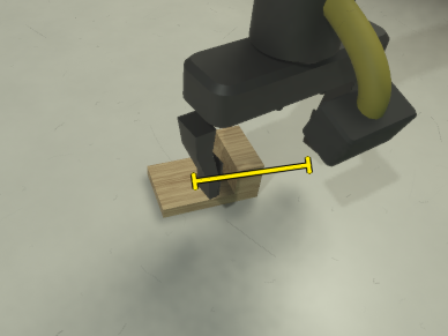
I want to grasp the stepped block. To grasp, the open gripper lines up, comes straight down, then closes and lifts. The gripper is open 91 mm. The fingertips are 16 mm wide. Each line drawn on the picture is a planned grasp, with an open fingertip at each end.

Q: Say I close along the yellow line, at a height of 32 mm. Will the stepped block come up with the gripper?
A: Yes.
